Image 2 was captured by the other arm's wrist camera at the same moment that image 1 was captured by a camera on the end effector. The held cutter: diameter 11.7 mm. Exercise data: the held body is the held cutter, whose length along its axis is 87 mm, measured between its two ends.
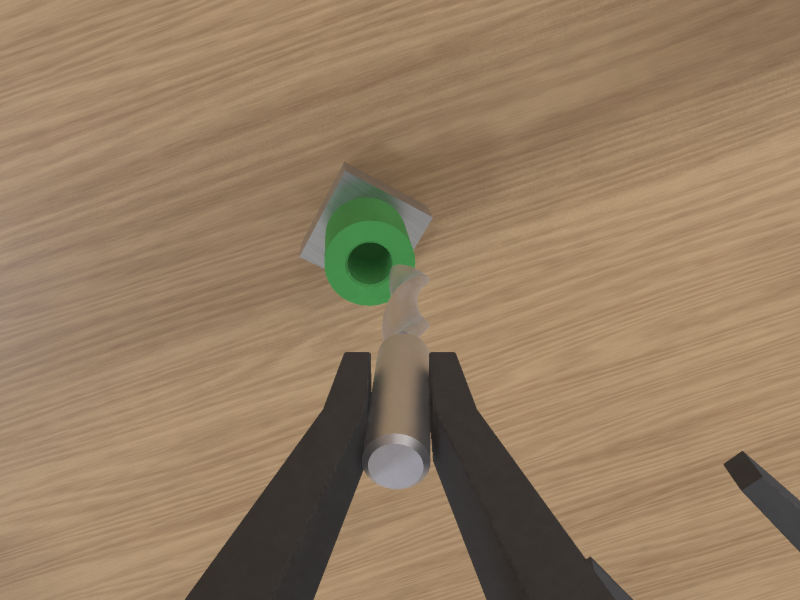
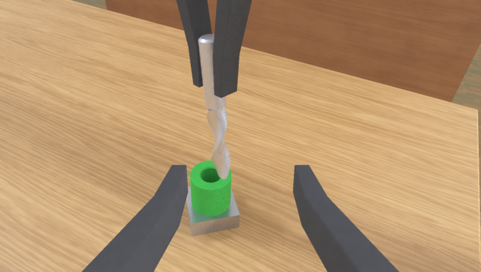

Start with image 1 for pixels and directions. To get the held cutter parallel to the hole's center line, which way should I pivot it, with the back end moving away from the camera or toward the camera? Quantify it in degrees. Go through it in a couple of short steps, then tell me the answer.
If it were straight, the held cutter would be seen about 23° from end-on
It's seen about 22° from end-on
Its back end leans 23 - 22 = 1° toward the camera, so its leading end points away from the camera
Final answer: Away, 1 degree
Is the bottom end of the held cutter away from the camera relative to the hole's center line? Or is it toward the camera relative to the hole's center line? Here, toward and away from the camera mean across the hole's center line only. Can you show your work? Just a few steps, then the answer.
Image 1: leading end at [409, 275], hole at [370, 264]
Image 2: leading end at [222, 173], hole at [210, 174]
Let g be the gap along the axis, d the offset away from image 1's camera, and s the offset to the right in image 1
s ≈ 10.7 mm
In image 1 it looks 4.7 mm out along the axis: 0.36 g + 0.93 d - 0.07 s = 4.7
In image 2 it looks 0.3 mm out along the axis: 0.71 g - 0.56 d - 0.43 s = 0.3
Solving: g = 8.8 mm, d = 2.4 mm
Final answer: Away
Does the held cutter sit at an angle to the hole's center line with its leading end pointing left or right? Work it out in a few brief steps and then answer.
Leading end at [409, 275]
50 mm back along its center line: [403, 359]
If it were straight, that would be at [434, 359]
The difference has a component of 30.2 px left
At about 4.54 px/mm, that's 30.2 / 4.54 = 6.7 mm
Its back end leans asin(6.7 / 50) = 8° that way, so its leading end points right
Final answer: Right
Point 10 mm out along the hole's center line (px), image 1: [372, 276]
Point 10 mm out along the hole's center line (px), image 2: [210, 163]
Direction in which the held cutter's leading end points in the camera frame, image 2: [0.04, 0.84, 0.54]
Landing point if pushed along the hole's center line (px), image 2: [221, 183]
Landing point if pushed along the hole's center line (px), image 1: [406, 264]
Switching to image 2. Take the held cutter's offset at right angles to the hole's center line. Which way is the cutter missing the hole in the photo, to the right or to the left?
It's missing it to the right.
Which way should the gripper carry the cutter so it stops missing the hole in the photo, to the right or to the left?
It should carry it to the left.
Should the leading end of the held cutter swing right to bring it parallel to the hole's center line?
No
